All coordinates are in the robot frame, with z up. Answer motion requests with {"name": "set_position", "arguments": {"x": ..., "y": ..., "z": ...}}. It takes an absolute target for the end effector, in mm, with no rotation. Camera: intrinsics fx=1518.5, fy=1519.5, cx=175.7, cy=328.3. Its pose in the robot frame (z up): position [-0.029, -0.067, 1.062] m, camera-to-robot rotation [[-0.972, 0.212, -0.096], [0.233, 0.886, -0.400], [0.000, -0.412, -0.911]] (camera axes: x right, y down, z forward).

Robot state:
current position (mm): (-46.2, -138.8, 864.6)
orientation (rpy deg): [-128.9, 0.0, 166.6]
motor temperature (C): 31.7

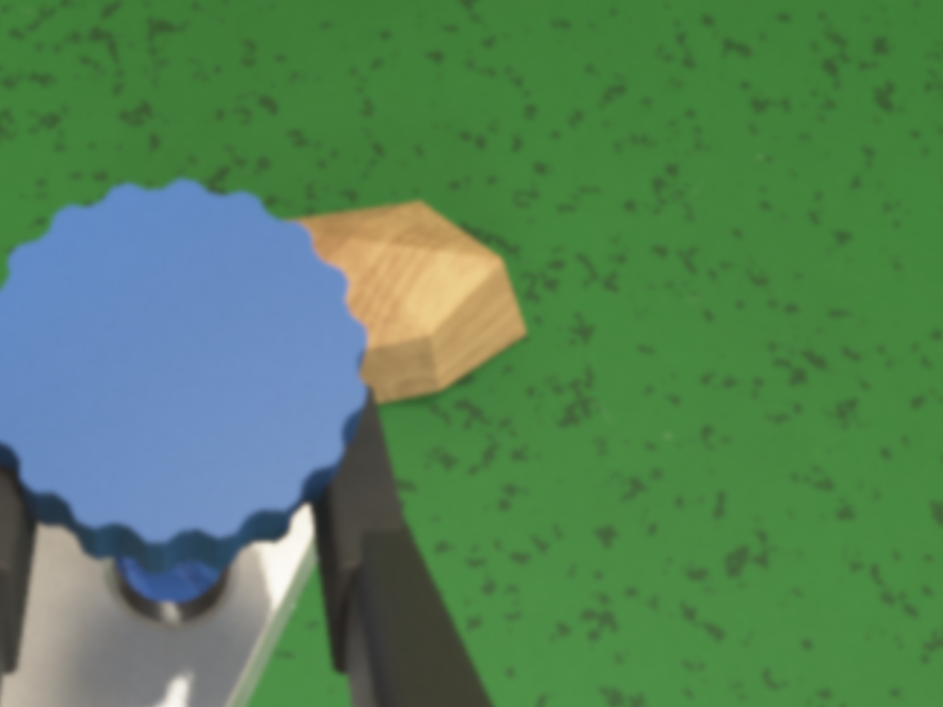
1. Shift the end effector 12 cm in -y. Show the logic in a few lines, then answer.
Now at (-46.2, -138.8, 864.6)
Move by (0.0, -120.0, 0.0)
x: -46.2 + 0.0 = -46.2
y: -138.8 - 120.0 = -258.8
z: 864.6 + 0.0 = 864.6
Answer: {"name": "set_position", "arguments": {"x": -46.2, "y": -258.8, "z": 864.6}}
